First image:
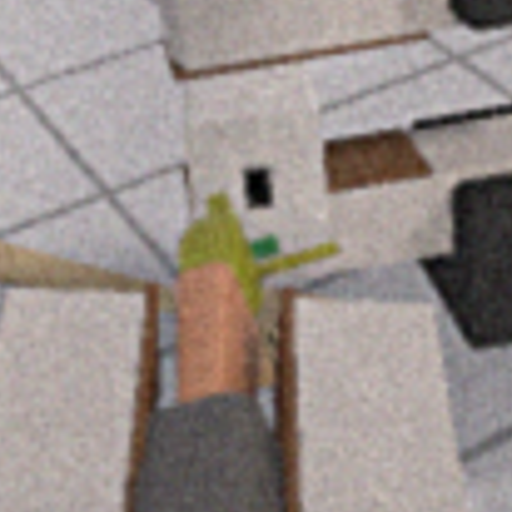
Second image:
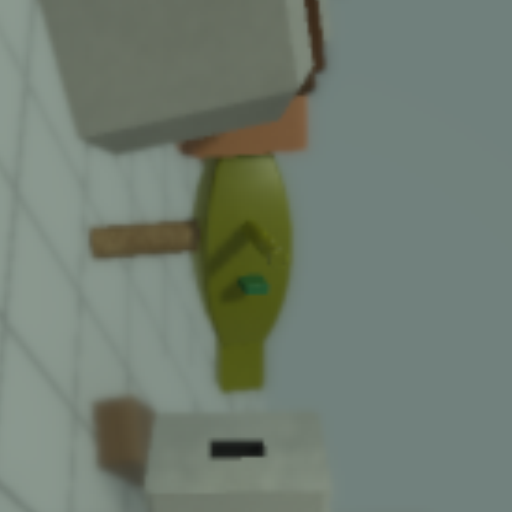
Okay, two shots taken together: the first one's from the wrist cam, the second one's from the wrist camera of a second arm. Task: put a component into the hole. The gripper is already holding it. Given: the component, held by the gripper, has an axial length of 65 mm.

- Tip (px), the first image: [223, 208]
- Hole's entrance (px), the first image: [258, 187]
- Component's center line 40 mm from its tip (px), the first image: [213, 476]
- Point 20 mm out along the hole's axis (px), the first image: [268, 291]
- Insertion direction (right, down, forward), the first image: [0.00, -0.52, 0.86]
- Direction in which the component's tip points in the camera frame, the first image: [0.04, -0.51, 0.86]
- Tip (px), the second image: [239, 387]
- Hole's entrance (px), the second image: [237, 449]
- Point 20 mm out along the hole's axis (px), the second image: [234, 215]
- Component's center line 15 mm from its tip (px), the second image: [240, 210]
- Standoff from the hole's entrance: 4 mm
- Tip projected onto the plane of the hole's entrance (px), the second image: [240, 428]
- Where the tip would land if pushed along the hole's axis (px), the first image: [222, 189]
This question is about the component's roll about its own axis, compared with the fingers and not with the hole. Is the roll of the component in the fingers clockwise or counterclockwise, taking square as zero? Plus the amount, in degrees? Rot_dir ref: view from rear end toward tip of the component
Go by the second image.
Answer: Hard to tell from this view: somewhere between 4° counterclockwise and 35° counterclockwise. A closer look or another angle would help.
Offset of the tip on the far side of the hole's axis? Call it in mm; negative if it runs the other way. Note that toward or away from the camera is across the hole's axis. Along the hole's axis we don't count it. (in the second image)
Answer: 4
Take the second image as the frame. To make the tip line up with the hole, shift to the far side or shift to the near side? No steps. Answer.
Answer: Near side
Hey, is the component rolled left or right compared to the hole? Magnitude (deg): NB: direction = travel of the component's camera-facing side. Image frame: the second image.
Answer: Can't tell exactly from this view: somewhere between 10° right and 40° right. I'd look again from closer, or from another side.
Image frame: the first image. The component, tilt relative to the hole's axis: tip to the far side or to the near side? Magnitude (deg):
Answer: Far side, 1°
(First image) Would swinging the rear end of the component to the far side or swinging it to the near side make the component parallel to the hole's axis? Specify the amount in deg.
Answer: Far side, 1°
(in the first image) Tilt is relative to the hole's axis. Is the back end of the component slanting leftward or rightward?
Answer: It slants leftward.
